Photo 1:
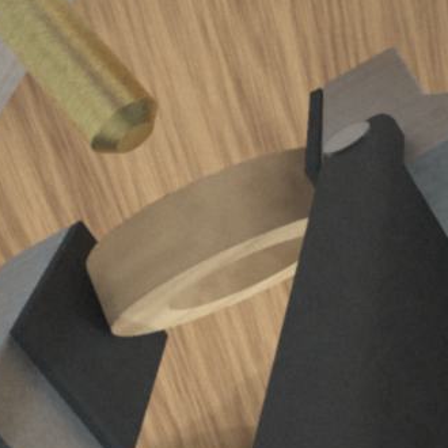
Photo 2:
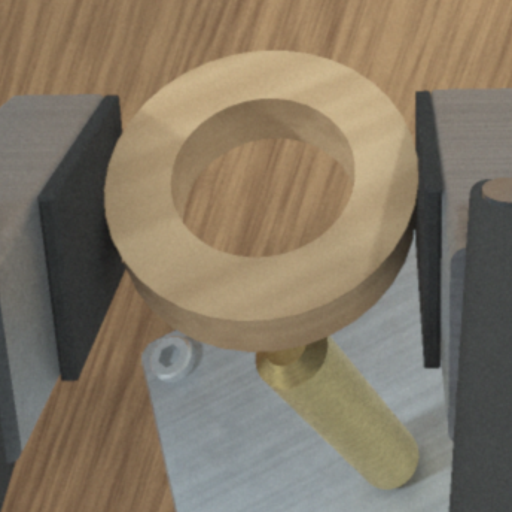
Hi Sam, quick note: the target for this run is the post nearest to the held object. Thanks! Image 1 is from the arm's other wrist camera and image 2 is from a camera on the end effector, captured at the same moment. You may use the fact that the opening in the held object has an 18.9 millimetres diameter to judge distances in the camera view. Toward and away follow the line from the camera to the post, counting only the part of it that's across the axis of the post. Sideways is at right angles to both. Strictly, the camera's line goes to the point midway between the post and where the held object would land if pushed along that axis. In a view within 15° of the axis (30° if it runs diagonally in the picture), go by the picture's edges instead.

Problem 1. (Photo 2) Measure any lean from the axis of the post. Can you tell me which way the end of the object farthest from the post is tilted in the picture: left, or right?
Right
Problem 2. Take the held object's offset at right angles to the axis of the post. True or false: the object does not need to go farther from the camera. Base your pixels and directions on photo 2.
True
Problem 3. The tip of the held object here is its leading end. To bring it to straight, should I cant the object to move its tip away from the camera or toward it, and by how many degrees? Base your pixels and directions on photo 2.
Tip toward the camera, 11°
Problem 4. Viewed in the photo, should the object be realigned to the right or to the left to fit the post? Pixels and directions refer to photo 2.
Left
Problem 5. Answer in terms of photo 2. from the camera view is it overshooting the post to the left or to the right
to the right
